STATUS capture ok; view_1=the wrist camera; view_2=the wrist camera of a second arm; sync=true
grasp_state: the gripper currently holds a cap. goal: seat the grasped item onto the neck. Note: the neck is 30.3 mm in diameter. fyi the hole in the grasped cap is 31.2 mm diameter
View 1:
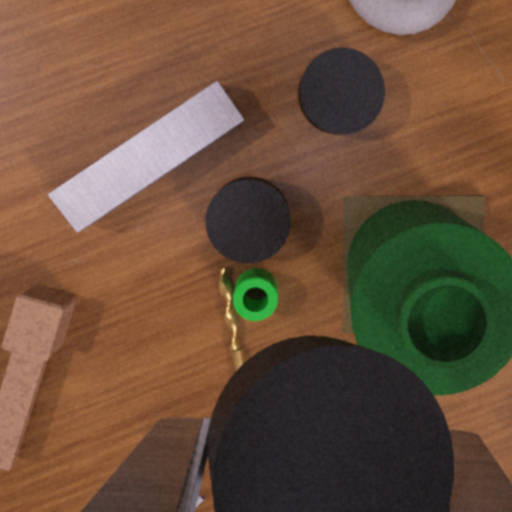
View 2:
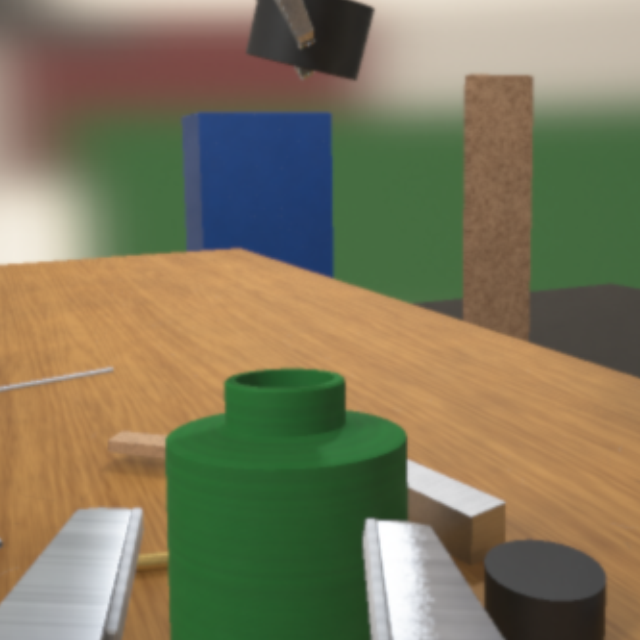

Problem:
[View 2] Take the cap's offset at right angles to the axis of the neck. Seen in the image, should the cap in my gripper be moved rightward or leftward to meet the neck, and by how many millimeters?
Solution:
Leftward, 6 mm
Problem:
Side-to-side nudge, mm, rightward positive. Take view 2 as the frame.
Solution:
-6 mm
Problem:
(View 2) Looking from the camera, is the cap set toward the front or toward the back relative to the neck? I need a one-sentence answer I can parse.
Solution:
It is set toward the back.
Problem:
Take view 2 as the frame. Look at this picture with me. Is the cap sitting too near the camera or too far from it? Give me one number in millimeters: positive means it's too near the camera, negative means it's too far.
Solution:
-39 mm
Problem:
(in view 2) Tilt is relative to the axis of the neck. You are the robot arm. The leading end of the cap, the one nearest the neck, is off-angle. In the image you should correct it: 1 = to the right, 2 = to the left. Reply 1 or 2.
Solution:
1
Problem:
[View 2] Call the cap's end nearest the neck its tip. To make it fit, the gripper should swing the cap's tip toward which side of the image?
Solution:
Right
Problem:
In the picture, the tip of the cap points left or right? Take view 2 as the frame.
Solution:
left
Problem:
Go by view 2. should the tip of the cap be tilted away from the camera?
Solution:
no
